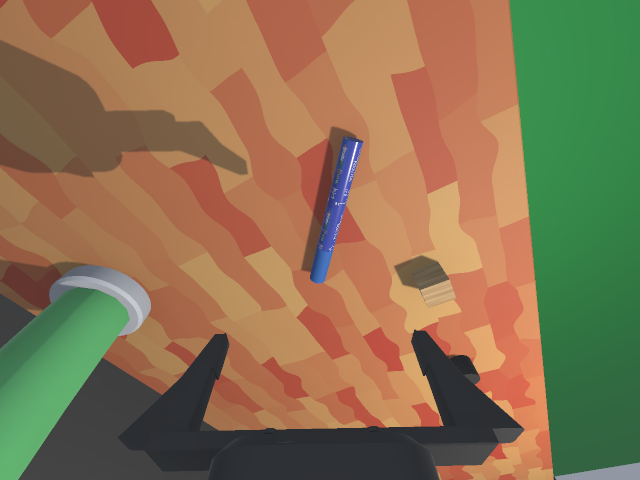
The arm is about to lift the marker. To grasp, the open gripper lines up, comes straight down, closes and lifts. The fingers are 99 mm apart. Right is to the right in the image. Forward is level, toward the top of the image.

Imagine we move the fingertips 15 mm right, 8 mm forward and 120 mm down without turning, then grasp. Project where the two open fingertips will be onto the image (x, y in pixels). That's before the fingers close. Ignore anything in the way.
(280, 220) and (389, 218)

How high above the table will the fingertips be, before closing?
6 mm

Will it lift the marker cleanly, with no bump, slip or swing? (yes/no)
yes

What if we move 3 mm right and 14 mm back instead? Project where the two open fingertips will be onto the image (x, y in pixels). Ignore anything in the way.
(238, 354) and (413, 351)

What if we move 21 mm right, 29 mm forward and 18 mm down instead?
(266, 276) and (450, 272)

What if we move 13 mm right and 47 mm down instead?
(267, 280) and (410, 278)

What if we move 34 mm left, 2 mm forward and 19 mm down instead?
(179, 309) and (346, 306)

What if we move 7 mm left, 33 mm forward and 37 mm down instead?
(223, 249) and (391, 246)

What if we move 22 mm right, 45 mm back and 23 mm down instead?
(280, 352) and (421, 349)

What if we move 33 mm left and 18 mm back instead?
(176, 360) and (349, 356)
